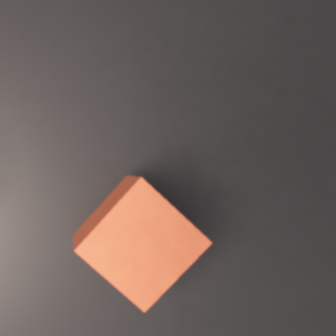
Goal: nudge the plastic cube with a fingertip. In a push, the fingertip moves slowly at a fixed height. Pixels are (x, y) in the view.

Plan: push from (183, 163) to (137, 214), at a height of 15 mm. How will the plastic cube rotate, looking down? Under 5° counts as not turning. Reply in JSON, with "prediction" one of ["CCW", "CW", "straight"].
{"prediction": "CCW"}
